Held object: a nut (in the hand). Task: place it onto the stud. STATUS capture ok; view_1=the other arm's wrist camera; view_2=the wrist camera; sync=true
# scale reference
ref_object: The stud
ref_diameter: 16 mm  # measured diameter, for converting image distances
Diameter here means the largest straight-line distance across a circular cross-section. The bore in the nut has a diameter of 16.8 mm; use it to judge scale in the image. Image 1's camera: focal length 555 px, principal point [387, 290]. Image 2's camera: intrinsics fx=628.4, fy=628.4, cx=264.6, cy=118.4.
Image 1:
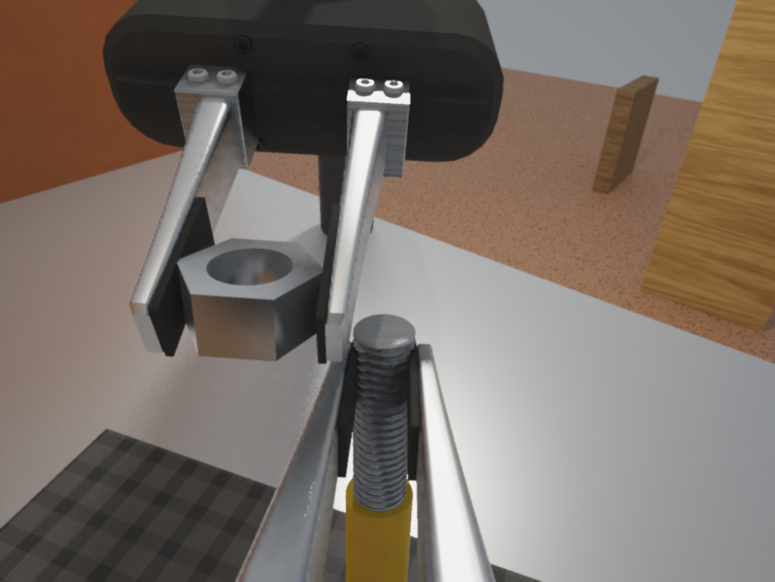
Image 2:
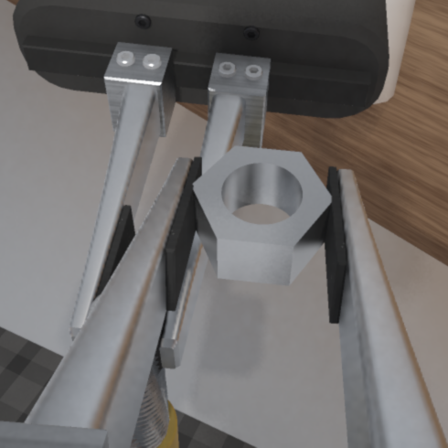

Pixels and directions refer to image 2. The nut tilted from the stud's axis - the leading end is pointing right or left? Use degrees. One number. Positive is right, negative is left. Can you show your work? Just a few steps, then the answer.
Leading end at [259, 233]
10 mm back along its center line: [261, 203]
If it were straight, that would be at [262, 203]
The difference has a component of 1.3 px left
At about 4.73 px/mm, that's 1.3 / 4.73 = 0.3 mm
Its tail end leans asin(0.3 / 10) = 2° that way, so its leading end points right
Answer: 2

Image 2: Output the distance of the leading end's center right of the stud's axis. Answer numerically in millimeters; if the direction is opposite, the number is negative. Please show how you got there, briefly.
Leading end at [259, 233], stud at [123, 314]
Gap along the axis ≈ 10.8 mm
Pushed straight on, it lands at [257, 262]
Its miss has a component of 134.7 px right
Scale that way ≈ 4.53 px/mm
Offset = 134.7 / 4.53 = 29.7 mm
Answer: 29.7

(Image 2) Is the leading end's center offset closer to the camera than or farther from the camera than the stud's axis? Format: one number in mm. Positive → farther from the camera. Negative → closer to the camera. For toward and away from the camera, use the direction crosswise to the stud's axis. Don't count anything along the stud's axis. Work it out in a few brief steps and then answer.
Image 2: leading end at [259, 233], stud at [123, 314]
Image 1: leading end at [254, 324], stud at [384, 329]
Let g be the gap along the axis, d the offset away from image 2's camera, and s the offset to the right in image 2
s ≈ 29.8 mm
In image 2 it looks 10.5 mm out along the axis: 0.52 g + 0.84 d - 0.17 s = 10.5
In image 1 it looks 0.2 mm out along the axis: 0.85 g - 0.53 d - 0.09 s = 0.2
Solving: g = 10.8 mm, d = 11.9 mm
Answer: 11.9
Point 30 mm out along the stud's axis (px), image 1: [388, 213]
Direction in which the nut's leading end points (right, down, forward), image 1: [-0.06, 0.88, 0.47]
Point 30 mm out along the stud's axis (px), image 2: [109, 226]
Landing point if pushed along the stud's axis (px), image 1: [258, 366]
